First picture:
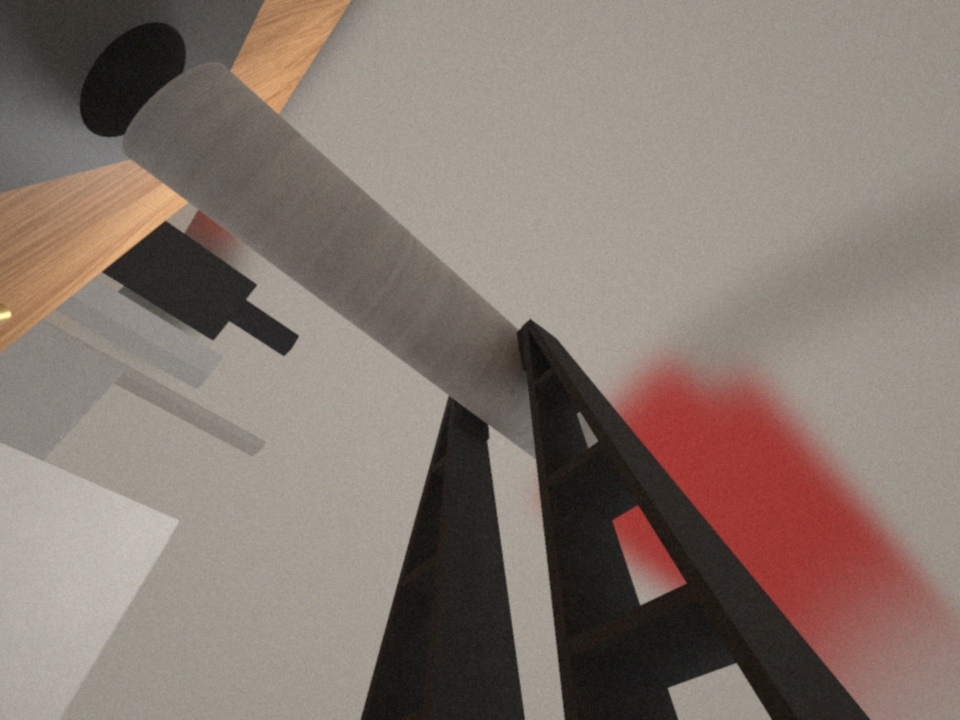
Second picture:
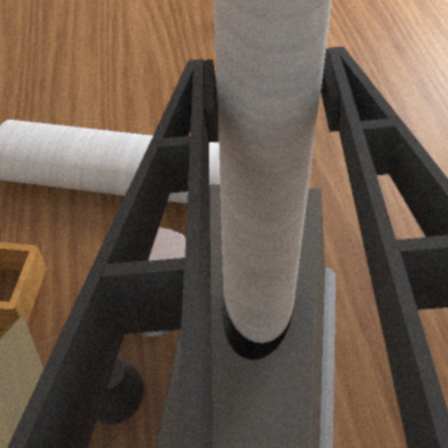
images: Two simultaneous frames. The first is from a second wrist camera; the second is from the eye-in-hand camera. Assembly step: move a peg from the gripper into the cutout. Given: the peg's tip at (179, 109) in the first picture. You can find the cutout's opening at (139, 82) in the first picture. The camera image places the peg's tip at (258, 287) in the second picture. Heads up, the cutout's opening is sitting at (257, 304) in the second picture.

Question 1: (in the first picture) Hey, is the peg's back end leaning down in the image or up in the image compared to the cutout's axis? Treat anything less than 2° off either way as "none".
down

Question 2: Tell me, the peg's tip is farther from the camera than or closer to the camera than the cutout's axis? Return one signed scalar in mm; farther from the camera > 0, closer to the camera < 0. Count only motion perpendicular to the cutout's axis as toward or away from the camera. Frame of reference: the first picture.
2.5

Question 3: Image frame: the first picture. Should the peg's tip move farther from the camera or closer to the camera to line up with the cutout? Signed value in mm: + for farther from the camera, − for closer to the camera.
-2.5

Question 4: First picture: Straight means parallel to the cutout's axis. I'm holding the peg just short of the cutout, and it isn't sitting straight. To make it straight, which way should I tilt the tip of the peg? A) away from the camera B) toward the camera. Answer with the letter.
A

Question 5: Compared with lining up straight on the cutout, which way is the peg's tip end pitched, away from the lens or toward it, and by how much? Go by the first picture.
Toward the lens, 1.6°

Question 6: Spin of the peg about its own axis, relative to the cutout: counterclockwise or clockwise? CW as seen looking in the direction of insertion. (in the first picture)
counterclockwise
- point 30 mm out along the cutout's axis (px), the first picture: (284, 180)
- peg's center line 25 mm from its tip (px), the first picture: (285, 197)
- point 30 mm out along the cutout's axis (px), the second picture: (248, 256)
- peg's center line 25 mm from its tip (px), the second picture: (260, 247)
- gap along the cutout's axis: 6.9 mm
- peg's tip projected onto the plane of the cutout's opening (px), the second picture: (260, 297)
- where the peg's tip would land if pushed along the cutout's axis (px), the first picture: (144, 85)

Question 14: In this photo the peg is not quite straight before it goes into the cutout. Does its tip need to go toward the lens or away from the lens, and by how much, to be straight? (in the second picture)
Toward the lens, 2.2°

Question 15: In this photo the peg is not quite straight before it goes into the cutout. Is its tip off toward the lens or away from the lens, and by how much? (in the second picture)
Away from the lens, 2.2°
